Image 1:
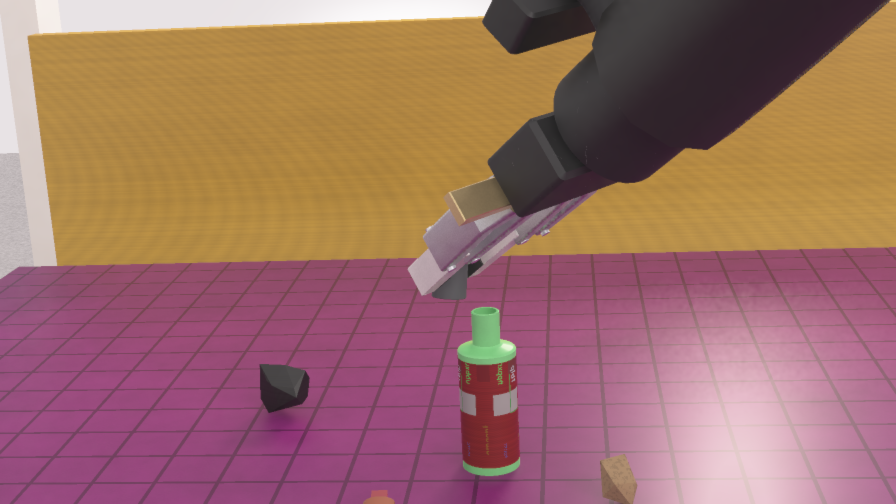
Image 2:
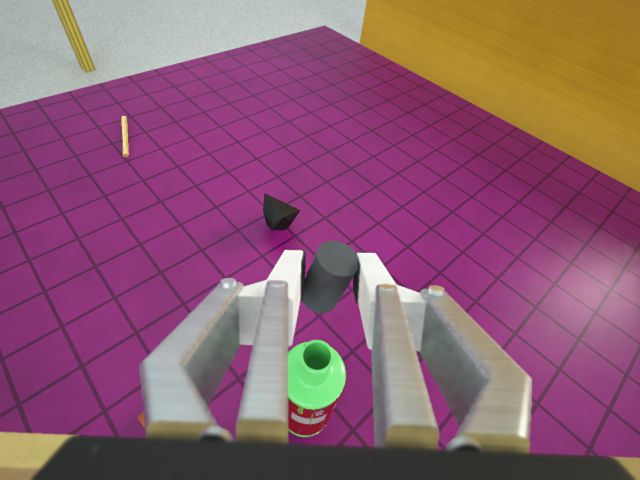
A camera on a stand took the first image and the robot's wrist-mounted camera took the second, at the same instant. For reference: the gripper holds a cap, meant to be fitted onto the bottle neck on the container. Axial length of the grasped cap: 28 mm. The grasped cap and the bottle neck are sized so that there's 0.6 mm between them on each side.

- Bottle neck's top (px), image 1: (485,311)
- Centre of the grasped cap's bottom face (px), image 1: (448,297)
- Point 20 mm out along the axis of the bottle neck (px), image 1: (483,272)
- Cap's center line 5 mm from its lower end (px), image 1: (449,287)
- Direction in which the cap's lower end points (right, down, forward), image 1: [-0.05, 0.99, 0.10]
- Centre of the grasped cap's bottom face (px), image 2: (319,295)
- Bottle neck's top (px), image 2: (317,355)
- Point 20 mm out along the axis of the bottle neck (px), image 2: (321,335)
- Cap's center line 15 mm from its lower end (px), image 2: (328,277)
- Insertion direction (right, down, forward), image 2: [-0.09, 0.63, 0.77]
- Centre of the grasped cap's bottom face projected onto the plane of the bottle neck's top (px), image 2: (318,297)
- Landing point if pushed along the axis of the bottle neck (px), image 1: (449,300)

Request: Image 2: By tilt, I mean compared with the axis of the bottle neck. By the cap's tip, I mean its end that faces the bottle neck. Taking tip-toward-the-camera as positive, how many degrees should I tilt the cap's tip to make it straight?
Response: -5 degrees

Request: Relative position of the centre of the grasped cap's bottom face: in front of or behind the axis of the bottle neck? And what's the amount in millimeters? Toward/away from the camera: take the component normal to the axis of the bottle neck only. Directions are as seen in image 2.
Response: 26.8 mm behind

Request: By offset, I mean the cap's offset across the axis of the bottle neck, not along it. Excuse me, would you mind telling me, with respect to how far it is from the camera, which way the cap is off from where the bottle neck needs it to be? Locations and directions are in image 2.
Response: Too far from the camera
